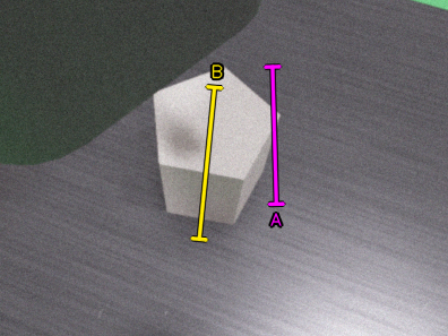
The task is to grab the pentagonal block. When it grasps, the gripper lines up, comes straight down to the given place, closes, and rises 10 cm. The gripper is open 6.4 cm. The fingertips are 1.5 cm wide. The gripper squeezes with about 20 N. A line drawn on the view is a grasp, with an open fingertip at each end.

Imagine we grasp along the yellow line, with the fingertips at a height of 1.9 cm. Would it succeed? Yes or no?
Yes
